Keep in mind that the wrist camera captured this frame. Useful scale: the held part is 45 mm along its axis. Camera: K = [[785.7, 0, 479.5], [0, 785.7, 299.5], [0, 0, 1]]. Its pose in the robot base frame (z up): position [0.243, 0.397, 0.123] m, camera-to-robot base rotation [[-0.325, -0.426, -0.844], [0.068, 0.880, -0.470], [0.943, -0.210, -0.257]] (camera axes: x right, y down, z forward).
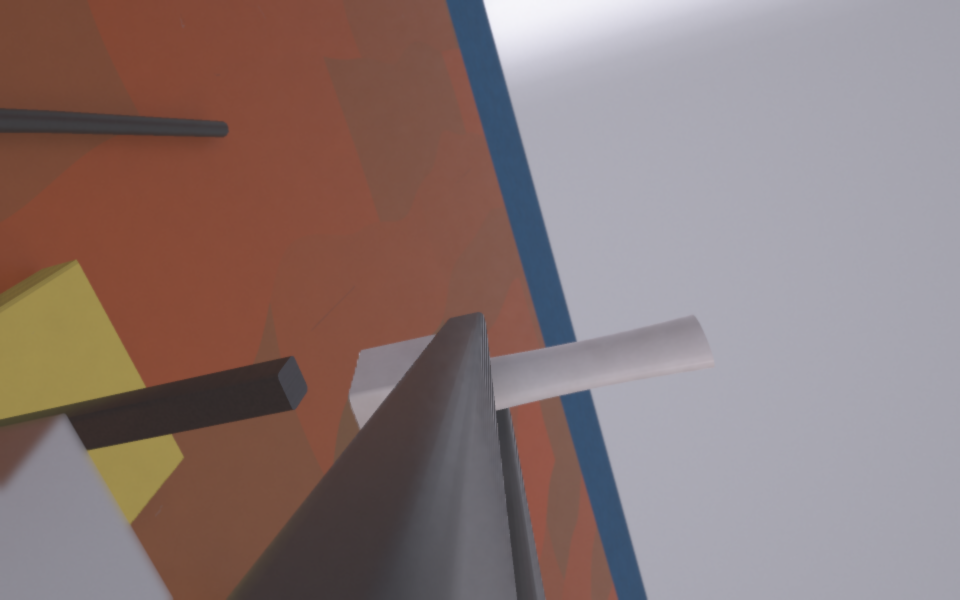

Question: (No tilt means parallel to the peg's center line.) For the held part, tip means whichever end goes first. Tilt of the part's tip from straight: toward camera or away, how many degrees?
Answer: Toward, 9°

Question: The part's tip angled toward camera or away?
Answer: toward

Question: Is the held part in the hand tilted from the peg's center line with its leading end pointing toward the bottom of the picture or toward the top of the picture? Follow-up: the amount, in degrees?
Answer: 1° down

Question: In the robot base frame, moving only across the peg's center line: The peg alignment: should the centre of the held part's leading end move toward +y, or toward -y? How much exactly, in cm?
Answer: 0.4 cm -y

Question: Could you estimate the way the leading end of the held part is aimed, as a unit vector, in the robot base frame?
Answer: [0.13, 0.07, -0.99]

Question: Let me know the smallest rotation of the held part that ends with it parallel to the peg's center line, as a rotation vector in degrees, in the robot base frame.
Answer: [-4, 8, 0]

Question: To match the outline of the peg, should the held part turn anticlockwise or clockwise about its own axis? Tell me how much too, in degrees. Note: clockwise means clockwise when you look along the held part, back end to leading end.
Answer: 3° clockwise

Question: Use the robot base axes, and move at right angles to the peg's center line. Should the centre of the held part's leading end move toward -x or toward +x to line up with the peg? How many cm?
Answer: 0.5 cm +x

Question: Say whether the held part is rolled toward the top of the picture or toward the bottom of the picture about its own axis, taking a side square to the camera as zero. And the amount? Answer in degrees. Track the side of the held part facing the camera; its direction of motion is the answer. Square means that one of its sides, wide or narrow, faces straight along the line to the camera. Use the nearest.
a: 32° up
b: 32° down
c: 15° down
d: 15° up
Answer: b

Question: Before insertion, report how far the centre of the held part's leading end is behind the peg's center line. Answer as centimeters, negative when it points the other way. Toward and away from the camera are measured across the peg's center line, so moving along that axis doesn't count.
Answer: 0.3

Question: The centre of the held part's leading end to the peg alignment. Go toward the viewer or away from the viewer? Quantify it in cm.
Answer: 0.3 cm toward
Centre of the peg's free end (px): (293, 382)
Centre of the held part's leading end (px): (367, 409)
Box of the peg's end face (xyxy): [276, 353, 308, 412]
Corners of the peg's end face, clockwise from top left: (292, 353), (308, 389), (293, 412), (276, 375)
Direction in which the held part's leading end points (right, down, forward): [-0.97, 0.21, 0.11]
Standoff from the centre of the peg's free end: 0.9 cm
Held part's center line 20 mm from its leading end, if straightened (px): (509, 381)
